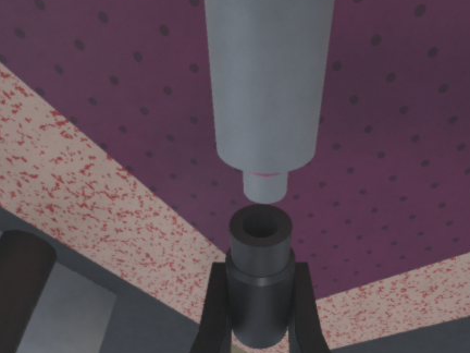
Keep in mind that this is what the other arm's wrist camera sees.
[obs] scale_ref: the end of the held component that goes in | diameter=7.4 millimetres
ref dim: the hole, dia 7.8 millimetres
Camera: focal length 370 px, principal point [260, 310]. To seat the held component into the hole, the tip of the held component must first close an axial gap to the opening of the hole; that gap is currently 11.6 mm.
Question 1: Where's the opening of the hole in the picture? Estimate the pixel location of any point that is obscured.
[260, 224]
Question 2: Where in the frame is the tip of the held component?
[265, 191]
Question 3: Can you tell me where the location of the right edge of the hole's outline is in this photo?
[279, 224]
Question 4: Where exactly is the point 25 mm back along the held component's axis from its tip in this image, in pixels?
[269, 9]
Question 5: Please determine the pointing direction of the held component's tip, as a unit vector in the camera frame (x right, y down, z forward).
[-0.01, 0.64, 0.77]
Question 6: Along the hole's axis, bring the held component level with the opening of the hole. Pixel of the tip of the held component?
[264, 240]
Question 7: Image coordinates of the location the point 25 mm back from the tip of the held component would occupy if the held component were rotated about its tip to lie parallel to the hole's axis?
[268, 14]
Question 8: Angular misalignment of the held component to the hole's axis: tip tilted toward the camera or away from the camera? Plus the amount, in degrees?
Toward, 4 deg
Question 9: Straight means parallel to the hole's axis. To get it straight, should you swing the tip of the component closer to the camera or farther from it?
farther
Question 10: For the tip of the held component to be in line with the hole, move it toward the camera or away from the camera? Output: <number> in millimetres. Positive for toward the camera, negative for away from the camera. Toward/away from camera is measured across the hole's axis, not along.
-4.7
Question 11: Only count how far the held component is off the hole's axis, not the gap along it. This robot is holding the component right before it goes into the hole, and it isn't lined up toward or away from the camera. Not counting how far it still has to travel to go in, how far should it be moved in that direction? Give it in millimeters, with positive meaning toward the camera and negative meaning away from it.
-4.7 mm
